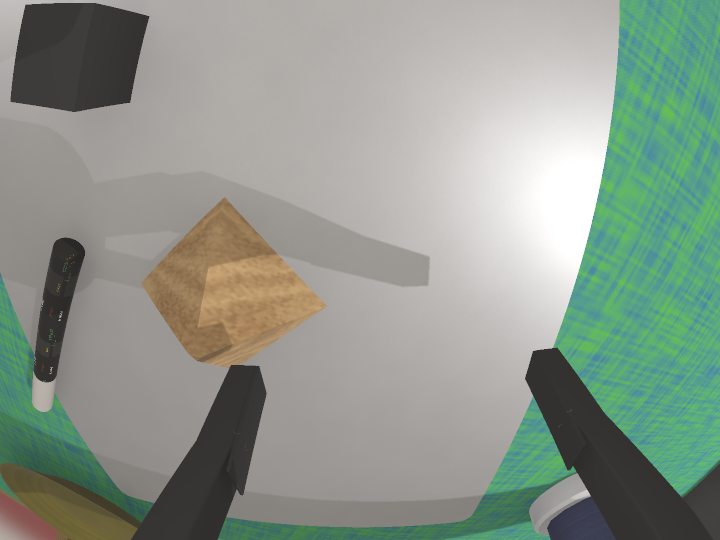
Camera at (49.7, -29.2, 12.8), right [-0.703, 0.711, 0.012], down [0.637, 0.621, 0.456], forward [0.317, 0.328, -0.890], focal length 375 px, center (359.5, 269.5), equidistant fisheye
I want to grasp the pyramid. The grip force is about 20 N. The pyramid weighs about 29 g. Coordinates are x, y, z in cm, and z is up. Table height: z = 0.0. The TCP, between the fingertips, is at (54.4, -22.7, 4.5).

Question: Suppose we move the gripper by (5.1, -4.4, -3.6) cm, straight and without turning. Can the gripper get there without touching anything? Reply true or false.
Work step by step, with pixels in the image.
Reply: Path of the gripper's tip: (400, 376) to (224, 321)
Height above the table: 4.5 cm to 0.9 cm
After 1.3 cm, a finger hits the pyramid at (203, 355).
Answer: false

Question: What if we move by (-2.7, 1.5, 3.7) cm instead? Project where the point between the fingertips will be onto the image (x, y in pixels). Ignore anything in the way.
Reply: (538, 446)

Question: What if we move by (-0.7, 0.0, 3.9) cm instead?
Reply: (440, 475)

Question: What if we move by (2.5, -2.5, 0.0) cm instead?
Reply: (284, 377)

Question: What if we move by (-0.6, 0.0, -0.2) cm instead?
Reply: (413, 361)
